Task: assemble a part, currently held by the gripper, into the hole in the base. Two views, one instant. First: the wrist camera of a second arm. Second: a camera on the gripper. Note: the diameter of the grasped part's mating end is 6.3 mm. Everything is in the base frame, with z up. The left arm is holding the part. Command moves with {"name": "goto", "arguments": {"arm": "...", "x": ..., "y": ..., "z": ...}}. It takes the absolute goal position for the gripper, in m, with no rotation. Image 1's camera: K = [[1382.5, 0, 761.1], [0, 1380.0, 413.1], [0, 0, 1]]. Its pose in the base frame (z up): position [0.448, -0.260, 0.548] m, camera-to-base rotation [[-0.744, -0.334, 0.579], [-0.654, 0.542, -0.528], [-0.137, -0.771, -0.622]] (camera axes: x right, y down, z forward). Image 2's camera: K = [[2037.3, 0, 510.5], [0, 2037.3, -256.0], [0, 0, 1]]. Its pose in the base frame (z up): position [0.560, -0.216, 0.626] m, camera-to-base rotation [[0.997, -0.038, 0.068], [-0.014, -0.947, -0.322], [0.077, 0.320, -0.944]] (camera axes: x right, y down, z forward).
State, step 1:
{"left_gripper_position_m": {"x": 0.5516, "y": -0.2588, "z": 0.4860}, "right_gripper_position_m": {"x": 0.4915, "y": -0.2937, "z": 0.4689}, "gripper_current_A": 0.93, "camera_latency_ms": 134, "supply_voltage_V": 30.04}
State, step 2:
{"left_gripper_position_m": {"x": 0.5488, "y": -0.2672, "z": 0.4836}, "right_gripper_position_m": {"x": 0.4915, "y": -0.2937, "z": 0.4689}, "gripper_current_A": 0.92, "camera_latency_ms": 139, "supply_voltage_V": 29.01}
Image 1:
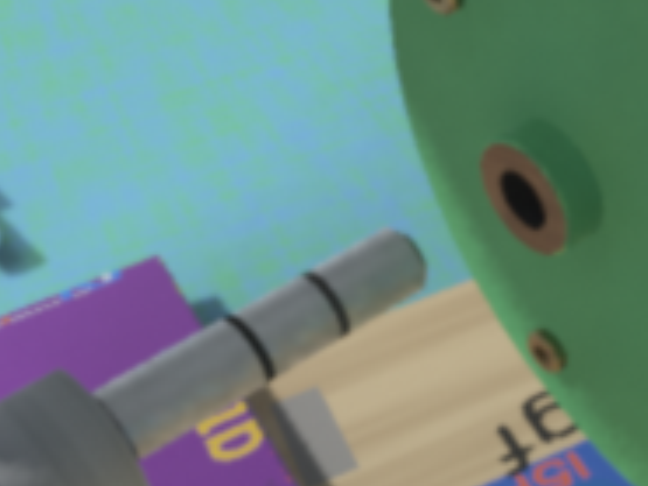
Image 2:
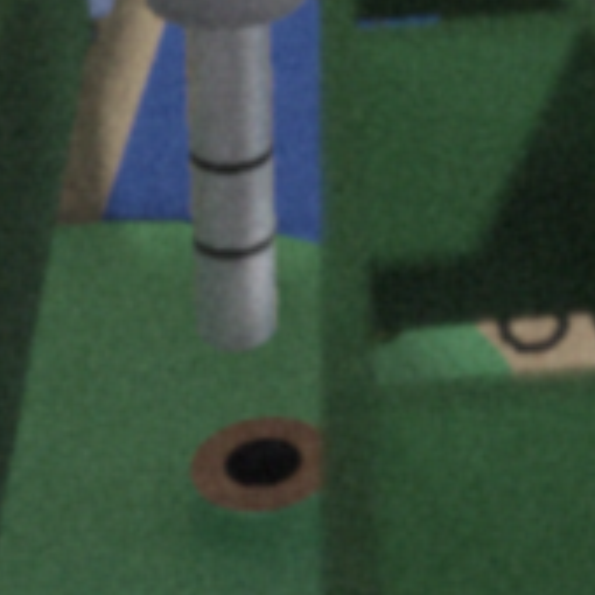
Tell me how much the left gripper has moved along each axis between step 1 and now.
{"x": -0.0028, "y": -0.0084, "z": -0.0024}
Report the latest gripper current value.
0.92 A
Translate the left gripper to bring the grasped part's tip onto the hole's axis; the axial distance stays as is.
{"name": "goto", "arguments": {"arm": "left", "x": 0.5501, "y": -0.2672, "z": 0.4815}}
